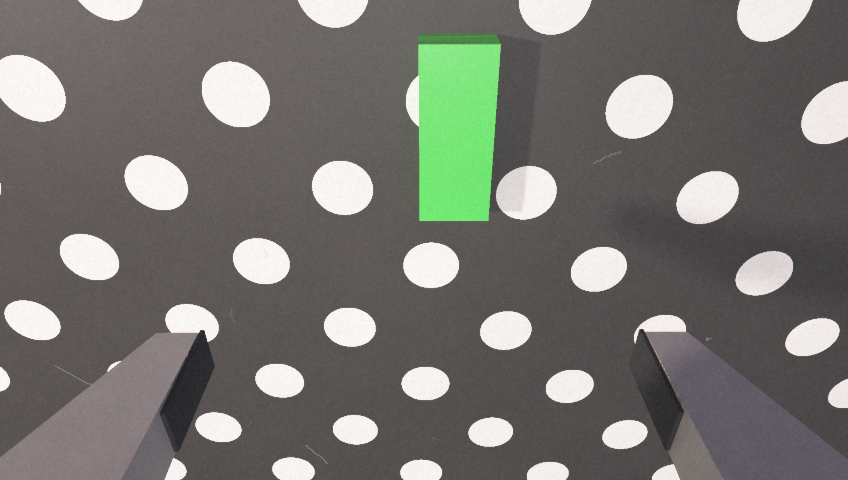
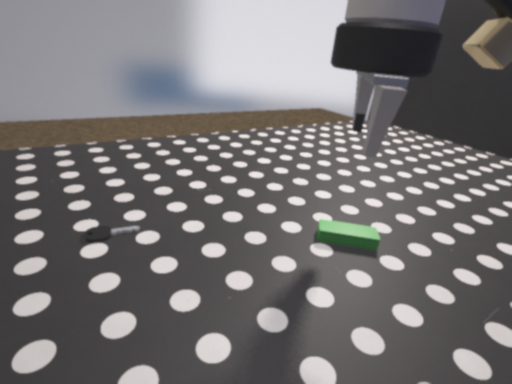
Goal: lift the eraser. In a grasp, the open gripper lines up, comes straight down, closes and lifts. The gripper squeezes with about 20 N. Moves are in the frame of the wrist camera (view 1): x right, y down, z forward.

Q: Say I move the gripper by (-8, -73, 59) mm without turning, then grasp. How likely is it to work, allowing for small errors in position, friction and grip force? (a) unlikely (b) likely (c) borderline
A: c

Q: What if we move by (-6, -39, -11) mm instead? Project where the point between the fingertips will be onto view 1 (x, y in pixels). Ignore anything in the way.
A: (385, 113)

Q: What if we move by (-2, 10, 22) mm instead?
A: (410, 376)

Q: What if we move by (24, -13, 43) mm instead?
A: (516, 264)

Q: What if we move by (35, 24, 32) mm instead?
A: (575, 423)
